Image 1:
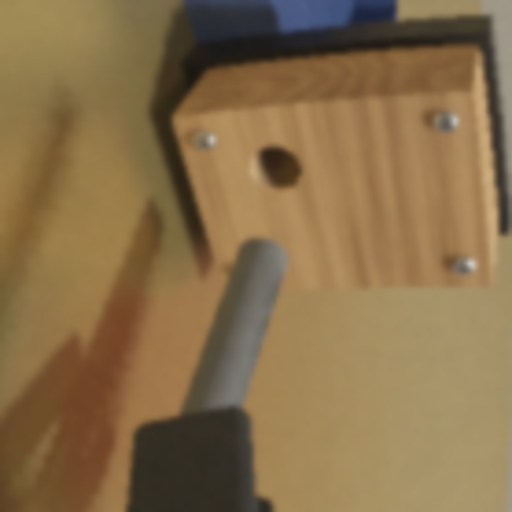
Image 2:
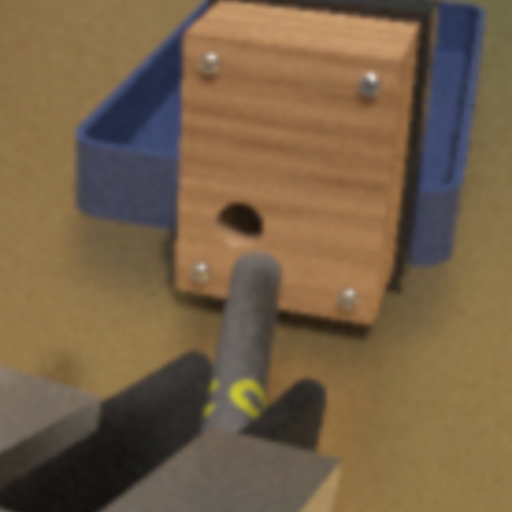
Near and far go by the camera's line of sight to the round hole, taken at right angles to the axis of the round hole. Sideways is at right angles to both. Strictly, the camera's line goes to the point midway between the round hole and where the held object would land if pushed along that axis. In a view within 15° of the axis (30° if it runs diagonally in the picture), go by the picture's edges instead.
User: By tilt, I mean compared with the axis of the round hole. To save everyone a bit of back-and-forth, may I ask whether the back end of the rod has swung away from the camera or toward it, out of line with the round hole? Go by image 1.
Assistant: Away
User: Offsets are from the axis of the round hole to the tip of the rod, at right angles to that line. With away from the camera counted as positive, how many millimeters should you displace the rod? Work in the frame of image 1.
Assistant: -7 mm
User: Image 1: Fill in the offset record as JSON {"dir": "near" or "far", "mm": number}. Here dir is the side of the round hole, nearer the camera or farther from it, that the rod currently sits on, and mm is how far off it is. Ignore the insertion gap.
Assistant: {"dir": "far", "mm": 7}
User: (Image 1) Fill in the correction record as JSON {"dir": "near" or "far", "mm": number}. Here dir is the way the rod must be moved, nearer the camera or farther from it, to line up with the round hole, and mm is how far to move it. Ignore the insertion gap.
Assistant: {"dir": "near", "mm": 7}
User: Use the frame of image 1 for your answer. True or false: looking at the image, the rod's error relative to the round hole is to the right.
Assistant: True
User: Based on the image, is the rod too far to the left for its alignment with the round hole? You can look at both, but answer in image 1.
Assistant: No
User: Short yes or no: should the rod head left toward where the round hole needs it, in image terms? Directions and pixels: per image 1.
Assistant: Yes
